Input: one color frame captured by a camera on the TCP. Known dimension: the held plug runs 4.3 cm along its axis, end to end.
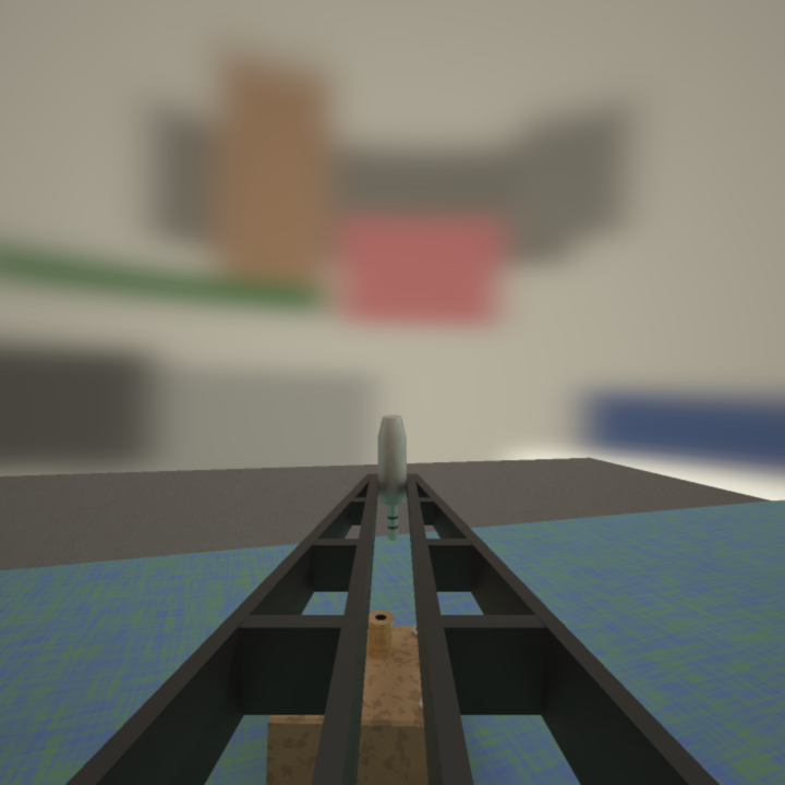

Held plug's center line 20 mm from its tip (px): (392, 483)
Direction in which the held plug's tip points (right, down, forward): [0.01, 0.99, 0.11]
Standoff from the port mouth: 27.5 mm
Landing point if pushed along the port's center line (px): (389, 617)
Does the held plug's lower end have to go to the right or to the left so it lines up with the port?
Left
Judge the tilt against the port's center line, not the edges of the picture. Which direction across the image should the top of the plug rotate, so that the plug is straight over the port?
Right
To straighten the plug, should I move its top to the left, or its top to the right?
Top to the right
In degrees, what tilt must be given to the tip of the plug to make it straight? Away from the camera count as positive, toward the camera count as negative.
-5°
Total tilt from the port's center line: 5 deg
